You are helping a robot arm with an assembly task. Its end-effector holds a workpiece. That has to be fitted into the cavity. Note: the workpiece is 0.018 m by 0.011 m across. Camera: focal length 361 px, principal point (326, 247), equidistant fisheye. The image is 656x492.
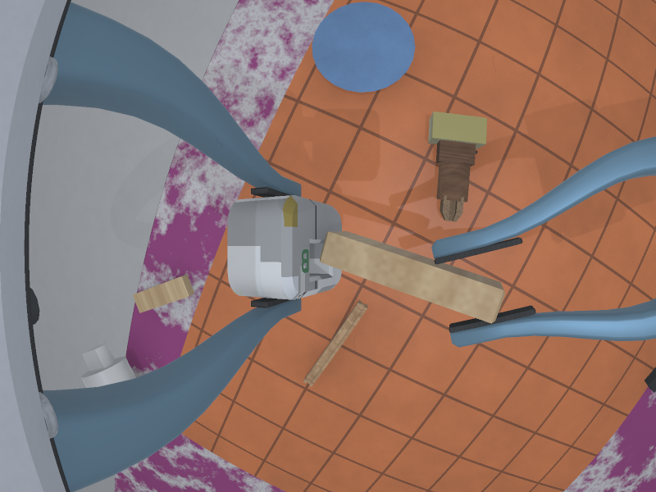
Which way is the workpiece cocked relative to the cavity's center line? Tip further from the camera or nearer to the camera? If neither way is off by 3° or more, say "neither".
neither
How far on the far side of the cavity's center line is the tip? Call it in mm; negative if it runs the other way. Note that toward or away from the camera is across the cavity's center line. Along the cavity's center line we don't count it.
+4.1
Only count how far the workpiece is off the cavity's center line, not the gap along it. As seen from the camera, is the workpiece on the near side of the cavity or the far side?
far
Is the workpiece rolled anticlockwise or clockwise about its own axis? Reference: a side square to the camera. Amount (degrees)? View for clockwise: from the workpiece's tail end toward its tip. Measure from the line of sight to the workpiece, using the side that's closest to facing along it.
anticlockwise, 9°
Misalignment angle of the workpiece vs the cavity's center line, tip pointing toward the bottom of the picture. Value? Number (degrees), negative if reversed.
-18
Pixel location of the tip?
(332, 245)
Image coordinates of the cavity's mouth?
(322, 259)
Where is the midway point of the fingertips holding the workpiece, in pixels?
(442, 295)
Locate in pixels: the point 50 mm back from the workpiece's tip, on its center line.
(465, 290)
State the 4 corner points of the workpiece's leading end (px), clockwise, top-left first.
(326, 233), (343, 232), (337, 255), (319, 258)
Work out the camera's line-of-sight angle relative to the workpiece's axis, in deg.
69°
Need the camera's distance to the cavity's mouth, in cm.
12.9 cm
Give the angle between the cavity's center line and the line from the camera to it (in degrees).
67°
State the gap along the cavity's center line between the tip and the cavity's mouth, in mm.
2.2 mm
